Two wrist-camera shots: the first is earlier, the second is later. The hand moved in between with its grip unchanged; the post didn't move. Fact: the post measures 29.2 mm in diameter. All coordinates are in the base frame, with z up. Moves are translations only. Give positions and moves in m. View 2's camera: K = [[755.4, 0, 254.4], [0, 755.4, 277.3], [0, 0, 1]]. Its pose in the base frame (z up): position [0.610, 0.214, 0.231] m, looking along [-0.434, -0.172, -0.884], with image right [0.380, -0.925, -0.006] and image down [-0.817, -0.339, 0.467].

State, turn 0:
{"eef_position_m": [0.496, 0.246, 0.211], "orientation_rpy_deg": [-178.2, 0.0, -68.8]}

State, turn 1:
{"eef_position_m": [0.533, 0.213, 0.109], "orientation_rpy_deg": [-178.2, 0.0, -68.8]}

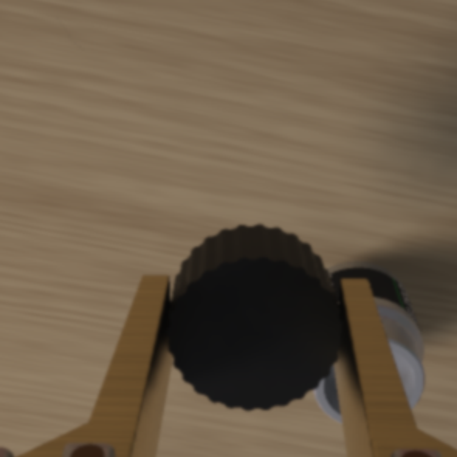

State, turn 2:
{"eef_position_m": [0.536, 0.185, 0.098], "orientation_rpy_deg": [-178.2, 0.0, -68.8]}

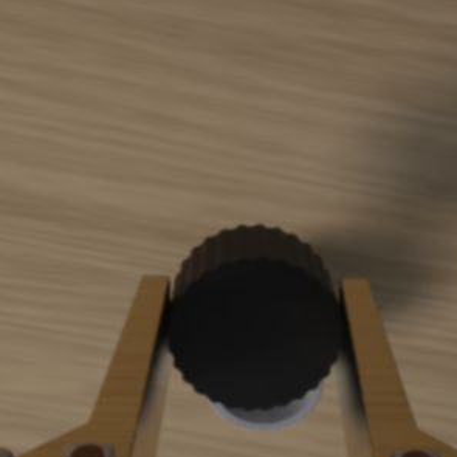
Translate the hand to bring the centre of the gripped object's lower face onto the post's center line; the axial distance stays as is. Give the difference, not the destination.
[-0.026, -0.013, 0.000]
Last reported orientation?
[-178.2, 0.0, -68.8]
